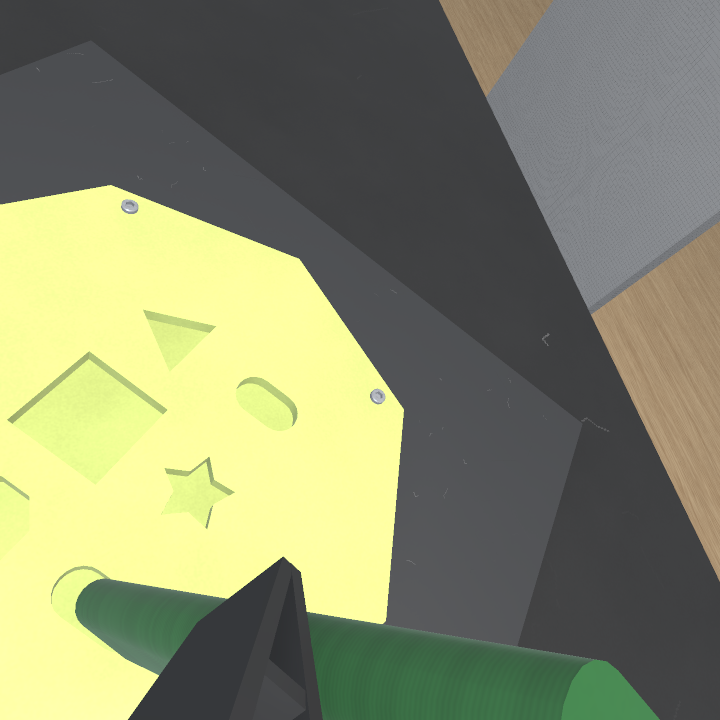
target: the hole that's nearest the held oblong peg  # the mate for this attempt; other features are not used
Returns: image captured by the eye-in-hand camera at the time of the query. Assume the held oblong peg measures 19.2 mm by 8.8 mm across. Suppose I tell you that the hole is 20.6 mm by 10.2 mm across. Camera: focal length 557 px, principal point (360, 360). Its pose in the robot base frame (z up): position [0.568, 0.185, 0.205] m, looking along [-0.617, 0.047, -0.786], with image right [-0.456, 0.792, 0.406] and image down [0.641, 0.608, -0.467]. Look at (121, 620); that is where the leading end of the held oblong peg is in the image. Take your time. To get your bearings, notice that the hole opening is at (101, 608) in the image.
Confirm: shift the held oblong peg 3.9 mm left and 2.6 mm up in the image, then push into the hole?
No. Tilt the held oblong peg's top 15° left and 10° up in the image, pivoting on its bottom. Then make that move, and push it straight in.

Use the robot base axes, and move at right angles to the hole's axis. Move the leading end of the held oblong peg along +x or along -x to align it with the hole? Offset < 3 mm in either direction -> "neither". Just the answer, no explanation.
neither

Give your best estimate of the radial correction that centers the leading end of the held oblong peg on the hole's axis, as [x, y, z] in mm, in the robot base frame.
[-0.3, -4.7, 0.0]

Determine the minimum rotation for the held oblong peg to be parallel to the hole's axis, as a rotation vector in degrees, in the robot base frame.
[18, -1, 0]

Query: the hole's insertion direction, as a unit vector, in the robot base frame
[0.00, 0.00, -1.00]

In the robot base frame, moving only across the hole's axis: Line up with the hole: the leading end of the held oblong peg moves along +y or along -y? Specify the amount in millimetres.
-y, 4.7 mm
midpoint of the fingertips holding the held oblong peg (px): (315, 658)
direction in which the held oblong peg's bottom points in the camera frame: [-0.63, 0.24, 0.74]
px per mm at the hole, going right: 5.4

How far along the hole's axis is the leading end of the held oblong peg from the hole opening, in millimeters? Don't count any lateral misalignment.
Unclear when looking along the axis: about 0 to 12 mm. A side view would help.
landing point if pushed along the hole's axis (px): (119, 623)
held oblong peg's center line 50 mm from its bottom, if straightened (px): (150, 578)
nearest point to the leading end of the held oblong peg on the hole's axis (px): (102, 604)
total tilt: 18°
